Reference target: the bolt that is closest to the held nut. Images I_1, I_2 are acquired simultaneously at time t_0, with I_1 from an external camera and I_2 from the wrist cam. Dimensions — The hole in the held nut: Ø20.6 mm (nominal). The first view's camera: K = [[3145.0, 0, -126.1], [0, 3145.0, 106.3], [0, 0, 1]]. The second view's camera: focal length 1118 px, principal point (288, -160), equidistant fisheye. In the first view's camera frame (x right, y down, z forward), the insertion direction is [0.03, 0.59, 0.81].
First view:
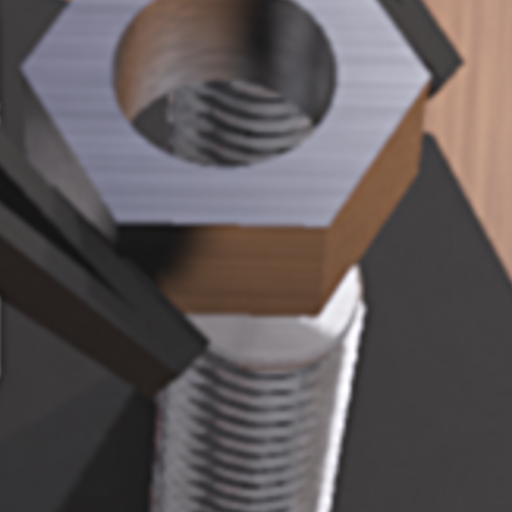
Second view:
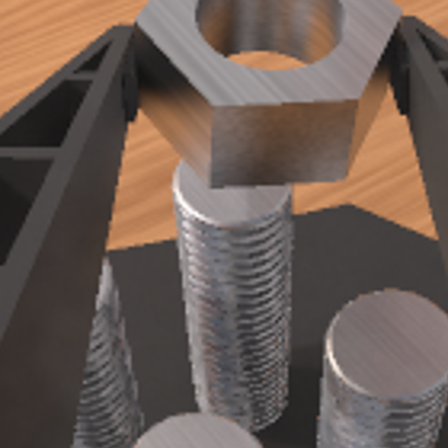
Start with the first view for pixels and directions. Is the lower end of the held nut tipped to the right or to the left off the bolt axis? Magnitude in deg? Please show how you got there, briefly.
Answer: Lower end at (220, 170)
10 mm back along its center line: (222, 113)
If it were straight, that would be at (226, 108)
The difference has a component of 3.4 px to the left
At about 10.83 px/mm, that's 3.4 / 10.83 = 0.3 mm
Its rear end leans asin(0.3 / 10) = 2° that way, so its lower end points to the right
Final answer: Right, 2°
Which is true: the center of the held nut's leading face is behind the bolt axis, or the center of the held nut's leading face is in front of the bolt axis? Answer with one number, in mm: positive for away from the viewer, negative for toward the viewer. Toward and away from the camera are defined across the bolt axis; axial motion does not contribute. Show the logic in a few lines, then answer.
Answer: The first view: lower end at (220, 170), bolt at (266, 284)
The second view: lower end at (263, 100), bolt at (232, 177)
Let g be the gap along the axis, d the offset away from the first view's camera, and s the offset to the right in the first view
s ≈ -5.7 mm
In the first view it looks 10.2 mm out along the axis: 0.55 g + 0.84 d + 0.01 s = 10.2
In the second view it looks 11.1 mm out along the axis: 0.62 g - 0.38 d + 0.68 s = 11.1
Solving: g = 22.6 mm, d = -2.6 mm
Final answer: -2.6
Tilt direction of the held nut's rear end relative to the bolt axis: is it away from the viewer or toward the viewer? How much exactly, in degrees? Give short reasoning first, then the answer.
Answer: If it were straight, the held nut would be seen about 35° from end-on
It's seen about 32° from end-on
Its rear end leans 35 - 32 = 3° toward the viewer, so its lower end points away from the viewer
Final answer: Toward, 3°
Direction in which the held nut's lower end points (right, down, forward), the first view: [0.07, 0.54, 0.84]
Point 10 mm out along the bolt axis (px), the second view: (231, 138)
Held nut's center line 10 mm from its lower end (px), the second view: (267, 52)
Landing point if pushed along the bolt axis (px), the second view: (263, 194)
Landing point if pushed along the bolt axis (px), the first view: (208, 297)
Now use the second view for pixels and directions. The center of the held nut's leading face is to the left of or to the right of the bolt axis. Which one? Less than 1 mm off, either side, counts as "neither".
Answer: Right
